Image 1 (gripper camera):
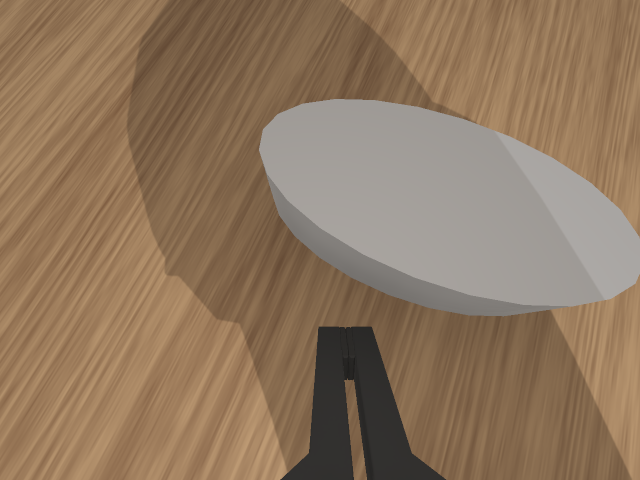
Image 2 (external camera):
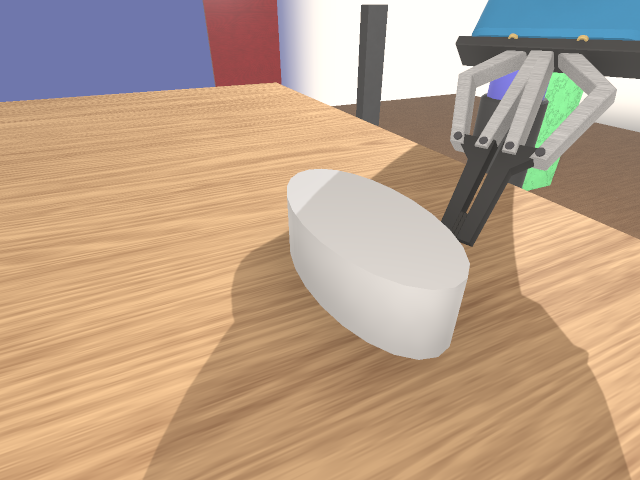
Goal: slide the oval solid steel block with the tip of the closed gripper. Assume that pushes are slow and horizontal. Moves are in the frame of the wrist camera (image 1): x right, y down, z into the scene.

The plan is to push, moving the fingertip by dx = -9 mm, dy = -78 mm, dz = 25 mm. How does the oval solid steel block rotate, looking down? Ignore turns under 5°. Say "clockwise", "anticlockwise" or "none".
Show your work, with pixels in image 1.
The push goes from (344, 337) to (319, 142).
In image 1, it goes mostly up.
The center of mass is at (423, 212). Projected to the push's height, it's at (419, 217).
The push's line passes left of the center of mass.
Pushing up, left of the center of mass, turns it clockwise.
Answer: clockwise
